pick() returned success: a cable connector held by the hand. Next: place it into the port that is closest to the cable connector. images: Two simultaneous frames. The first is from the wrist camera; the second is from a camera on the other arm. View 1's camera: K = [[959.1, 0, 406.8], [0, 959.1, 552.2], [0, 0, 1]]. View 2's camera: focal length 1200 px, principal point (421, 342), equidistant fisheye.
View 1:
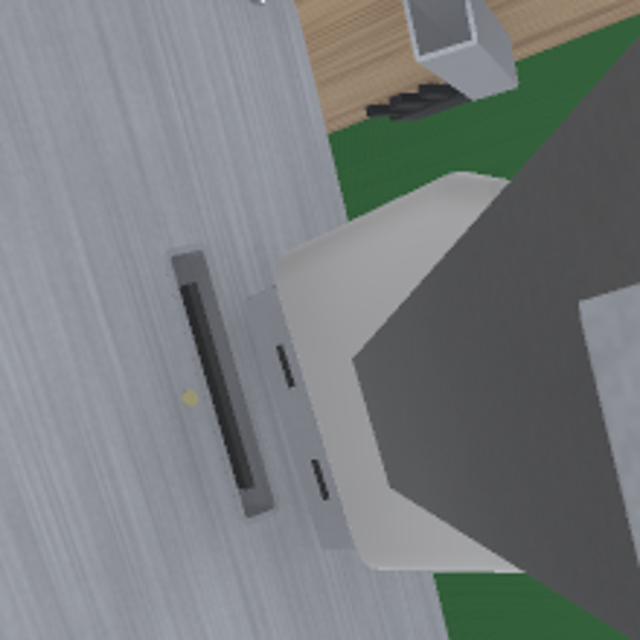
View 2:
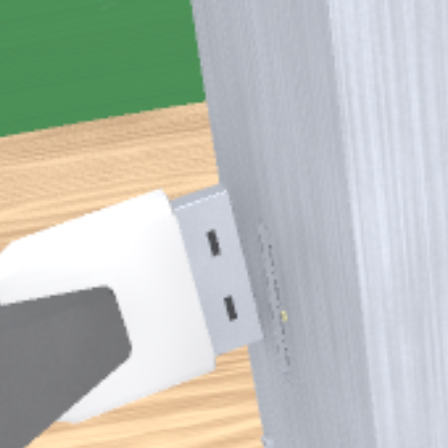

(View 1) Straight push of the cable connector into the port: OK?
Not yet. Swing the cable connector's back end 4° down in the image, pivoting on its leading end. Move the cable connector 5 mm up in the image and 8 mm towards the camera. Then guide it straight in.
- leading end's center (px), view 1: (295, 423)
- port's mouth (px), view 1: (225, 388)
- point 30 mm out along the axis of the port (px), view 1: (354, 372)
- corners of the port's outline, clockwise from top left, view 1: (169, 256), (202, 249), (275, 508), (246, 519)
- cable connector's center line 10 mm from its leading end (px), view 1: (337, 414)
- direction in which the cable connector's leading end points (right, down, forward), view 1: [-0.61, 0.00, 0.79]
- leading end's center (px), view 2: (244, 262)
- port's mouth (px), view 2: (274, 304)
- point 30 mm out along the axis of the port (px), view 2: (127, 352)
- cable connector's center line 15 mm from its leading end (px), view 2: (171, 288)
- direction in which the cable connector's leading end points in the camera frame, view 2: [0.89, -0.35, 0.28]
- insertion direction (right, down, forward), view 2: [0.88, -0.31, 0.36]
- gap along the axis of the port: 3 mm
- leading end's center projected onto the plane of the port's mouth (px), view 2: (256, 258)
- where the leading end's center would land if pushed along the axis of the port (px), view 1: (285, 424)
